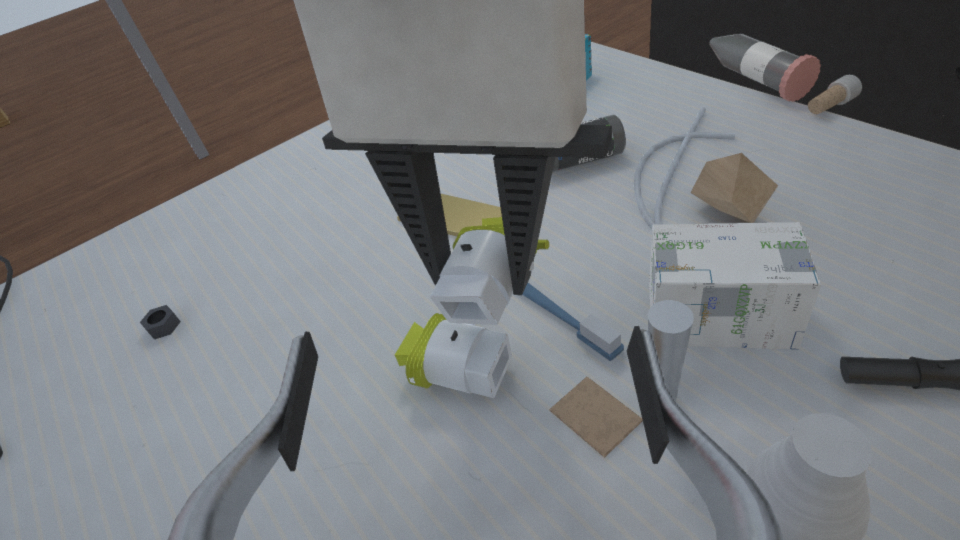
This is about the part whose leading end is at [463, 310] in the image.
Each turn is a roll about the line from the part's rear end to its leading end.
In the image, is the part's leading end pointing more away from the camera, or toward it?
toward
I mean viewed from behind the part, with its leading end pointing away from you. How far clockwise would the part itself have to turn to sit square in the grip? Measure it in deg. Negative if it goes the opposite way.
-15
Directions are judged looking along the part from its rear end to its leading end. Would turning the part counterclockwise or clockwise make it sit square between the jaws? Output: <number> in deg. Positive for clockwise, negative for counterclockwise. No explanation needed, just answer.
-15
